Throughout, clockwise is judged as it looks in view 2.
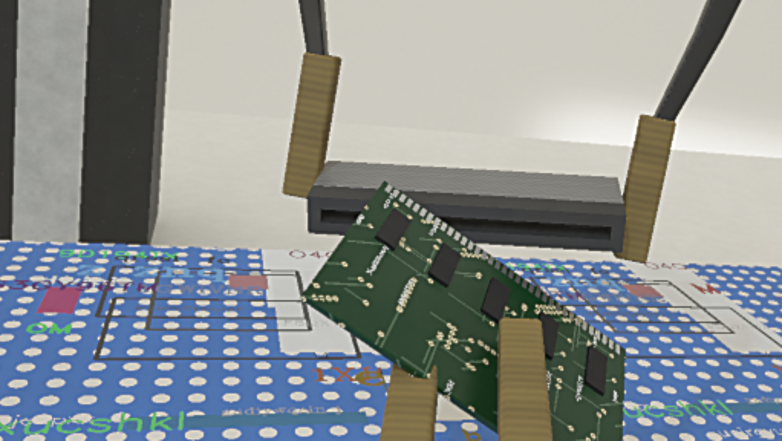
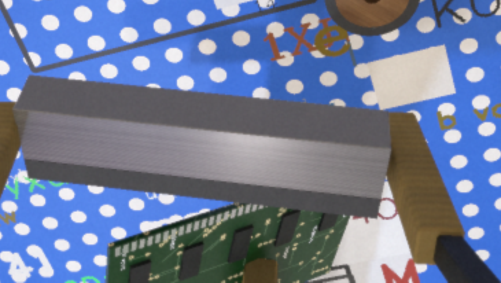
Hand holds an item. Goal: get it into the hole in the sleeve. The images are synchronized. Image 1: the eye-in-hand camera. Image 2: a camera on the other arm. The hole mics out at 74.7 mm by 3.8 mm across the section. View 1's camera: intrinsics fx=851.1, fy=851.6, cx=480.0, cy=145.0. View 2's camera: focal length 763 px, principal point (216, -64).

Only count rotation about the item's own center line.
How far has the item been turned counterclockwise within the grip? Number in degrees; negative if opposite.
32
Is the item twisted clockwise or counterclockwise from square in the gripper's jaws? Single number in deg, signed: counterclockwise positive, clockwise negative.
32
